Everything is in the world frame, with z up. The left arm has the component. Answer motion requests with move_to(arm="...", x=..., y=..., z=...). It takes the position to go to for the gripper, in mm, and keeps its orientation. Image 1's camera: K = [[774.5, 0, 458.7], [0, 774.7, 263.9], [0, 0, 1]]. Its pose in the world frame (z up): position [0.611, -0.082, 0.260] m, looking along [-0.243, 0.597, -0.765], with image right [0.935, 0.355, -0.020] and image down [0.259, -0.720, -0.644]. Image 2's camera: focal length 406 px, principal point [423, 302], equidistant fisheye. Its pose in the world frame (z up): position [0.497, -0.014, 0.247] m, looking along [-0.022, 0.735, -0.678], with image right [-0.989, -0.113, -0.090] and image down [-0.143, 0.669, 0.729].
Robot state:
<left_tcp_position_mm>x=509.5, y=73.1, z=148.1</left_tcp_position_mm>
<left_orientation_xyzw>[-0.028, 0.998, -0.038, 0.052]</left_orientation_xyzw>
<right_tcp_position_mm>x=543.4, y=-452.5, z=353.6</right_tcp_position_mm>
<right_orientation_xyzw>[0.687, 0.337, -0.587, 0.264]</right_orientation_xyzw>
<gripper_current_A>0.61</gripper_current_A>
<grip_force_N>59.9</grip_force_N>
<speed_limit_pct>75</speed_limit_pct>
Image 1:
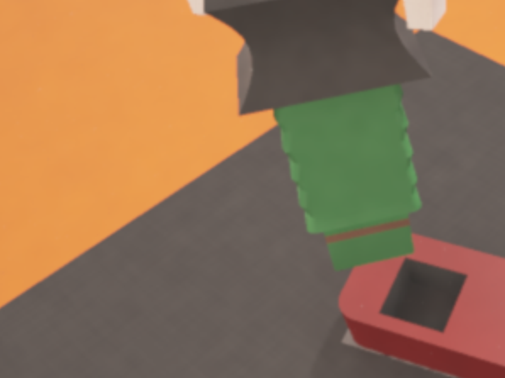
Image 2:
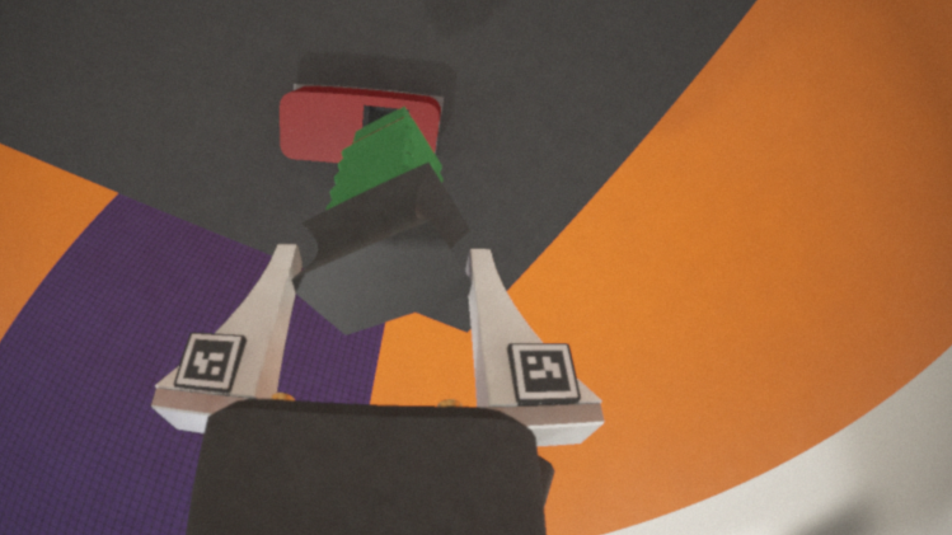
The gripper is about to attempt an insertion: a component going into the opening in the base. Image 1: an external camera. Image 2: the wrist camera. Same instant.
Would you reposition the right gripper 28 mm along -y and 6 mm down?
move_to(arm="right", x=543.4, y=-480.5, z=347.6)

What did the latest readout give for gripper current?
0.61 A
